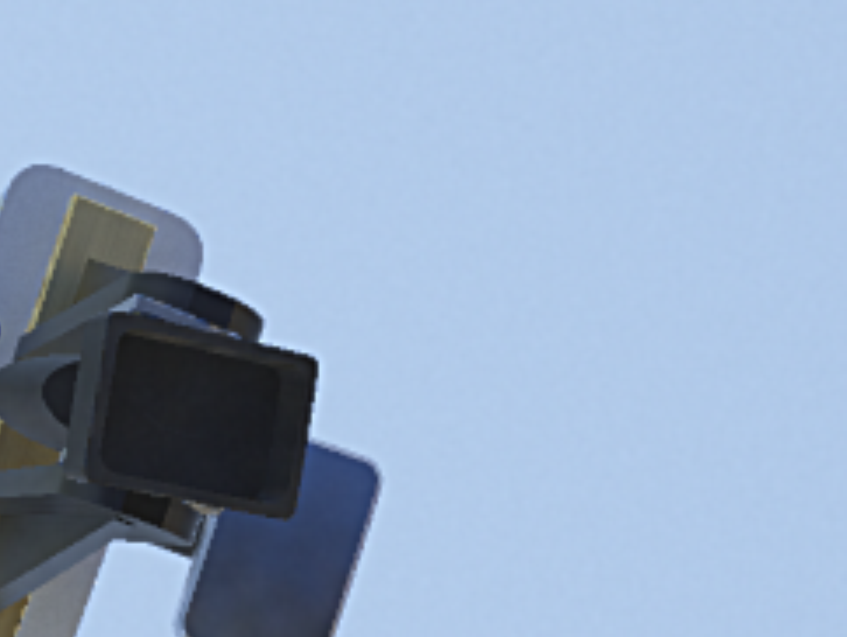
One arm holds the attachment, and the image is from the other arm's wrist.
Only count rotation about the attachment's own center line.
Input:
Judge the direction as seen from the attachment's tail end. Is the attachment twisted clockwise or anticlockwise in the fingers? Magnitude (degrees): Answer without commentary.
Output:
10.6 deg clockwise
